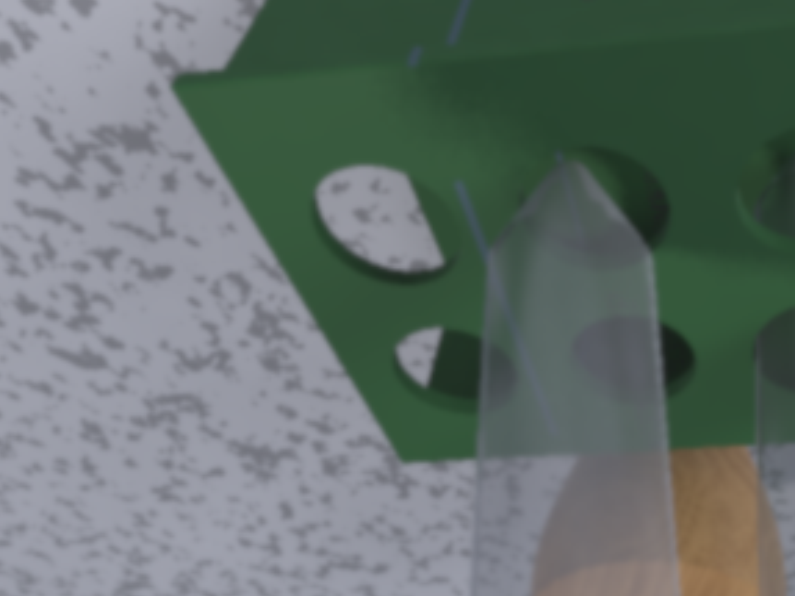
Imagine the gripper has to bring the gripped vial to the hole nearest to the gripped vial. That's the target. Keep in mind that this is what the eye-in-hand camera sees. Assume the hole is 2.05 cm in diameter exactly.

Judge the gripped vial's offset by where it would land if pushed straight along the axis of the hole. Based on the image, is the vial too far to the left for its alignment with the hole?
Yes
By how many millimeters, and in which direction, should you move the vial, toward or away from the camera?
5.3 mm away from the camera
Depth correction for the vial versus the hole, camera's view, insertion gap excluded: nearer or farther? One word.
farther
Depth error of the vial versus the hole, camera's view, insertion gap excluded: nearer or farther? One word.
nearer
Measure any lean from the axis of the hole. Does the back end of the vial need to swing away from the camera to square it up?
No
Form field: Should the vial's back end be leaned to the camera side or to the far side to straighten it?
The back end should be leaned 2° to the camera side.
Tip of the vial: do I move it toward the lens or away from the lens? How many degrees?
Away from the lens, 2°
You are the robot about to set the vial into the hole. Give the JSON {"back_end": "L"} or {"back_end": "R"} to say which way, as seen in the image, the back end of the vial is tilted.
{"back_end": "R"}
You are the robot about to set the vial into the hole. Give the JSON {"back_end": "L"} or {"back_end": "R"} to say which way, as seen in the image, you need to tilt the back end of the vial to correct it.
{"back_end": "L"}
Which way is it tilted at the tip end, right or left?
left
